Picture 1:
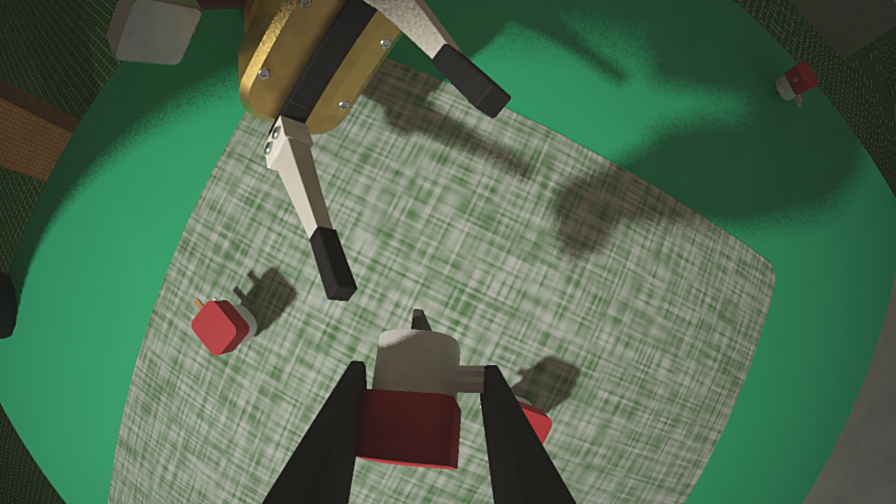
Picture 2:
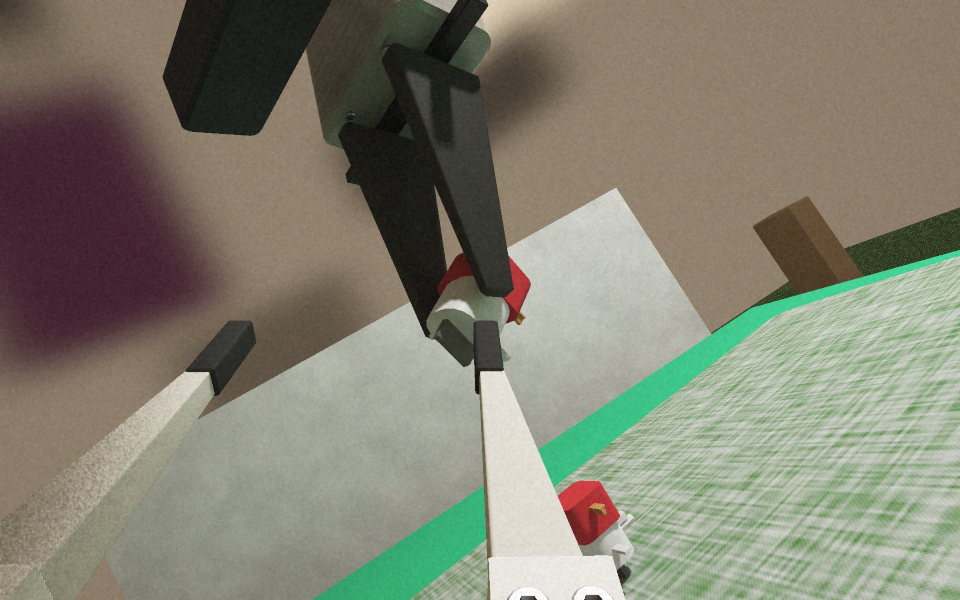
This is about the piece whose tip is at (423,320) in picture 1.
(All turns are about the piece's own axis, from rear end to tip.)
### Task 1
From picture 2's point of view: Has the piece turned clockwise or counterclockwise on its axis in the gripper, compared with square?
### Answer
Clockwise
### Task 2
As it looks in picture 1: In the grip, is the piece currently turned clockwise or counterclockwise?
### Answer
Counterclockwise
